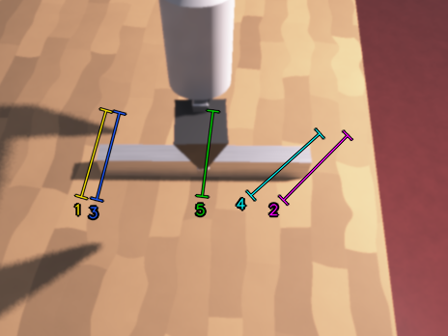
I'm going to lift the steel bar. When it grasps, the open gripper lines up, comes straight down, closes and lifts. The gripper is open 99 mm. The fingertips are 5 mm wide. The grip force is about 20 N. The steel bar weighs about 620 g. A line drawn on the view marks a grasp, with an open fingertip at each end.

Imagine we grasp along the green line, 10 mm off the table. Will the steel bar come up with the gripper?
Yes.
